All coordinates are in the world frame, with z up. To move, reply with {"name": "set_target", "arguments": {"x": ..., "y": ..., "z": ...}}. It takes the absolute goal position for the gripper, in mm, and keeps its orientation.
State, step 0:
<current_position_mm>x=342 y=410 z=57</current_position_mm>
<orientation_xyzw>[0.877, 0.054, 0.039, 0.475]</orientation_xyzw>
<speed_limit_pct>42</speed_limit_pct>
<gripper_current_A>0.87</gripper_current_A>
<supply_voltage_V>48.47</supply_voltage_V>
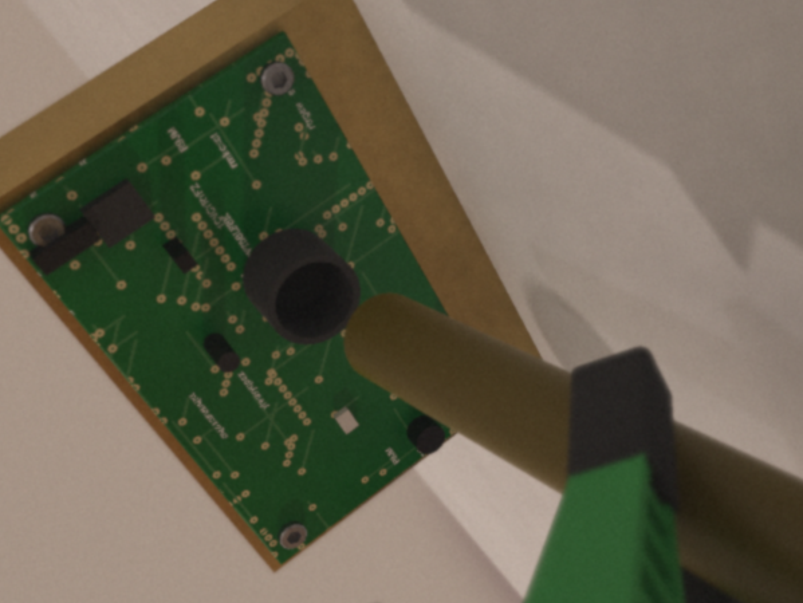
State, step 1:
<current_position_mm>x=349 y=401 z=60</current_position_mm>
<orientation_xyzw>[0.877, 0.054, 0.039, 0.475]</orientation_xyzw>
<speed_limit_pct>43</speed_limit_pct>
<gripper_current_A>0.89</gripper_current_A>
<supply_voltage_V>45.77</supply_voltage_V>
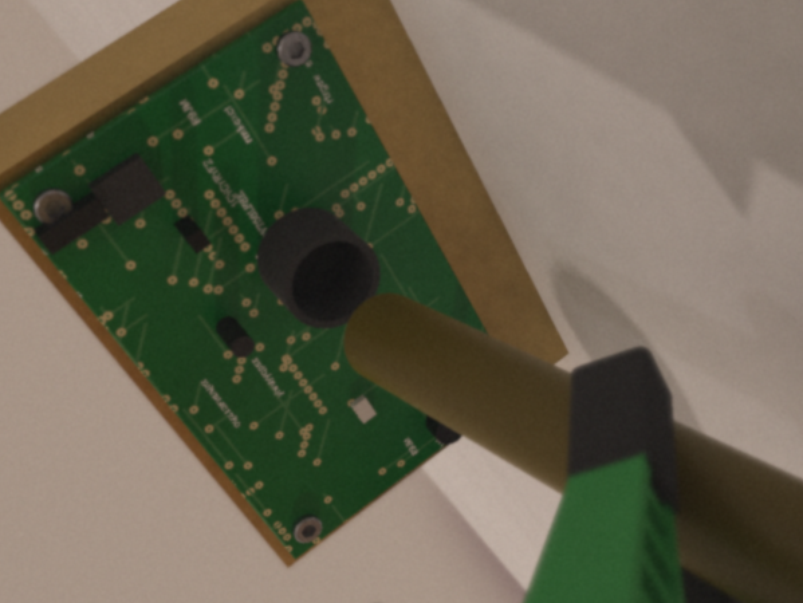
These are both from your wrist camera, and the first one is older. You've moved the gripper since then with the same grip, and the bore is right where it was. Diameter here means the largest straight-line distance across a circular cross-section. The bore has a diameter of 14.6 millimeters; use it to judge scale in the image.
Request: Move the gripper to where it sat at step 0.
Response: {"name": "set_target", "arguments": {"x": 342, "y": 410, "z": 57}}

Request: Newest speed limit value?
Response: 43%
